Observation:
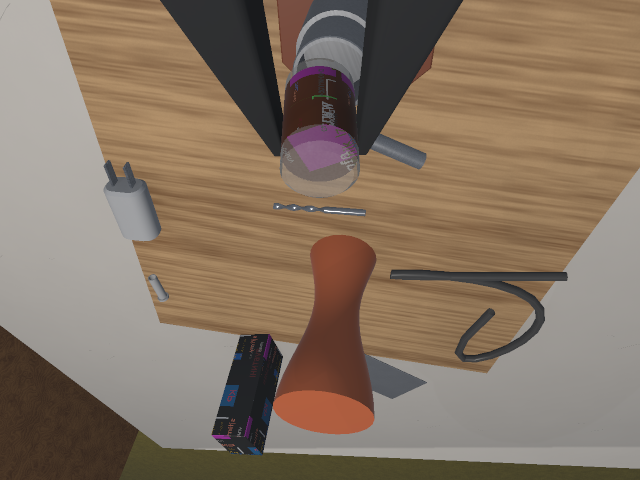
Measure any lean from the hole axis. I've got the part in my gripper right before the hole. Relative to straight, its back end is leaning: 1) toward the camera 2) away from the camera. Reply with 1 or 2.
2

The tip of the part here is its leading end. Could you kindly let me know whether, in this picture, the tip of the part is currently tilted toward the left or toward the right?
The tip is tilted toward the left.

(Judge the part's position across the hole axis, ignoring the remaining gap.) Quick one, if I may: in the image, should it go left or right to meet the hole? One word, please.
right

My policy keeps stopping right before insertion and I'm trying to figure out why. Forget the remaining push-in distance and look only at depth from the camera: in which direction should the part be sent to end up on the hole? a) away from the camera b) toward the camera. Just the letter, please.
a

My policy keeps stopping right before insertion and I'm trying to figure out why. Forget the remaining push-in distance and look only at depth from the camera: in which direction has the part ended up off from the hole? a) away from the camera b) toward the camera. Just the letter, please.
b

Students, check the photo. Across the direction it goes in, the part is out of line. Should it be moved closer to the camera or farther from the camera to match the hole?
Farther
